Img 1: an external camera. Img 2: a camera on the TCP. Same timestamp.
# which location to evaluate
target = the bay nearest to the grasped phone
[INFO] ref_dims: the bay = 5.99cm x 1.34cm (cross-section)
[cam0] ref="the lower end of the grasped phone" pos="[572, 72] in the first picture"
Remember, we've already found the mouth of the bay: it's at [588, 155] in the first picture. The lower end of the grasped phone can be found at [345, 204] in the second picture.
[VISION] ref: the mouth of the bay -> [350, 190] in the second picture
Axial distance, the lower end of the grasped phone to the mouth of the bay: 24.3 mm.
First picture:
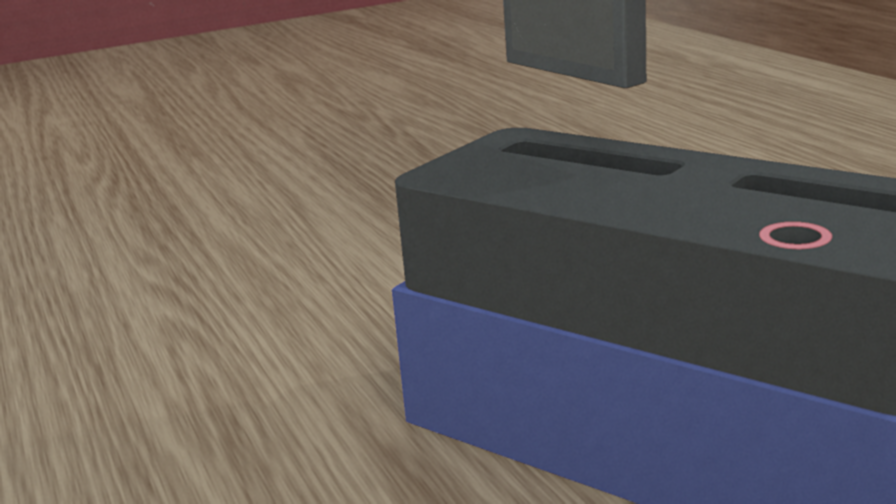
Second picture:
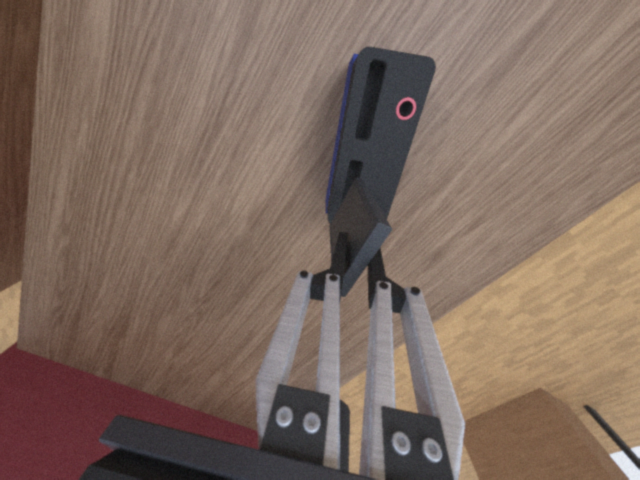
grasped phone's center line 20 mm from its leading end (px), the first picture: [570, 6]
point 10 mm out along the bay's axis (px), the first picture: [587, 124]
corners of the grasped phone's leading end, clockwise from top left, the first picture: [506, 62], [526, 57], [646, 83], [625, 88]
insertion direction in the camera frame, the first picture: [0.08, 0.92, 0.38]
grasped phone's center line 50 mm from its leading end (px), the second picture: [351, 227]
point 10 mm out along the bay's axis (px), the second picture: [351, 193]
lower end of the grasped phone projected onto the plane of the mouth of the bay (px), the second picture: [343, 196]
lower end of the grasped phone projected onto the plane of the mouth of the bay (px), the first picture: [575, 147]

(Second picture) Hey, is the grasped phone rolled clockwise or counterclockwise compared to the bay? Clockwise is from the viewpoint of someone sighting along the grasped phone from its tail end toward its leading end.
clockwise

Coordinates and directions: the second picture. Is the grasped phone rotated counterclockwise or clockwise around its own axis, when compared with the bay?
clockwise

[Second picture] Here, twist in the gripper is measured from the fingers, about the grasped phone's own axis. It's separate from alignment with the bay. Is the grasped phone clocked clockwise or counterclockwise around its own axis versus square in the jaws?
clockwise

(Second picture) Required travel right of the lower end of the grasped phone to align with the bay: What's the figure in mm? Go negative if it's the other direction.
9

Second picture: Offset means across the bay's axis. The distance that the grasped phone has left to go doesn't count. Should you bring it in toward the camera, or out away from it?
In toward the camera
